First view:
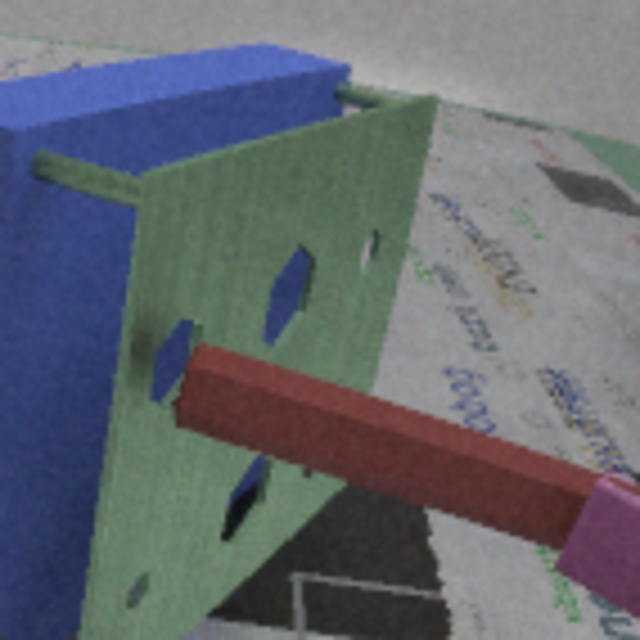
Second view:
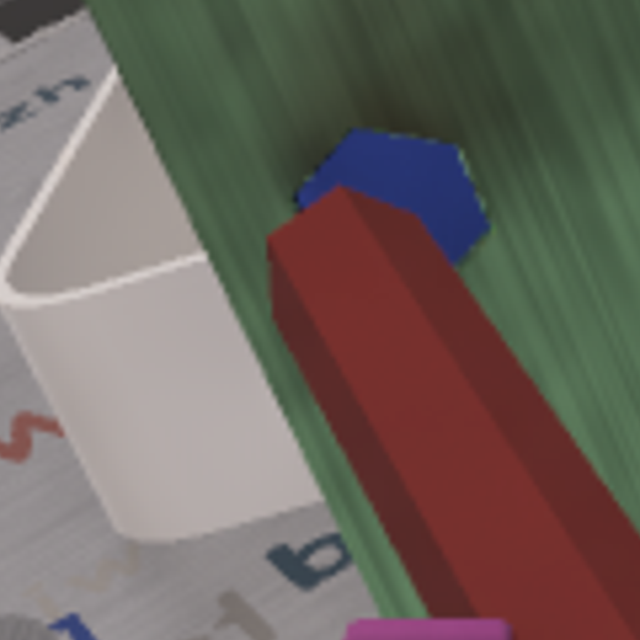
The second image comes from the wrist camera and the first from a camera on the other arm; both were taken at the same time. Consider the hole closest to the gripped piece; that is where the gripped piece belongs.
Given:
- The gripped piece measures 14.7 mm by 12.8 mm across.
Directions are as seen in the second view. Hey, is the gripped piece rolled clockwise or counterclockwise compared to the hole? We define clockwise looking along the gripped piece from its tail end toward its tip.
clockwise
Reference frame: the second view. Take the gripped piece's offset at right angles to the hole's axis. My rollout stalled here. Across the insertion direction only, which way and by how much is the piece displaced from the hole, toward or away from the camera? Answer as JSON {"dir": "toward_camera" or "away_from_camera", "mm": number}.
{"dir": "away_from_camera", "mm": 3.0}
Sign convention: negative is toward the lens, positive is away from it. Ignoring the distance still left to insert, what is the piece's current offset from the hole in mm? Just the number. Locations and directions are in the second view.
3.0
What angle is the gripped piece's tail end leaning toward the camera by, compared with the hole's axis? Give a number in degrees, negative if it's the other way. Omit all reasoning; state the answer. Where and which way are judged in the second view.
7
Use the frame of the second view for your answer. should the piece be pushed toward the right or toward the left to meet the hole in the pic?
toward the right
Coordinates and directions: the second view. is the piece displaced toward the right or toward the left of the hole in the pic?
toward the left
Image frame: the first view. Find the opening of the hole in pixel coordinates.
x=177, y=363
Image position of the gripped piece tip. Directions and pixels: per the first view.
x=183, y=382
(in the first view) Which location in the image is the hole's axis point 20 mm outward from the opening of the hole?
x=281, y=405
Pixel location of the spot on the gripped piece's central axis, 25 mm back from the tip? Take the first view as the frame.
x=328, y=428
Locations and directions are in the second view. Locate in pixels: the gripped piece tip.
x=341, y=260
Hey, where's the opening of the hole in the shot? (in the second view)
x=392, y=216
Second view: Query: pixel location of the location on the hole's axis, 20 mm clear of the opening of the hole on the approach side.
x=369, y=327
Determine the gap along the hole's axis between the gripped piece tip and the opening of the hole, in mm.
4.0
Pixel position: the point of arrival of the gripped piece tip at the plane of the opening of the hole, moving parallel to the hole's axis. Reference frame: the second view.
x=346, y=239
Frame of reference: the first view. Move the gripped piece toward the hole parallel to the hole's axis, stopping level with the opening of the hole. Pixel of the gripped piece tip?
x=162, y=374
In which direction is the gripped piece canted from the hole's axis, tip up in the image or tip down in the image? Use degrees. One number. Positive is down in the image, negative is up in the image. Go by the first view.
5
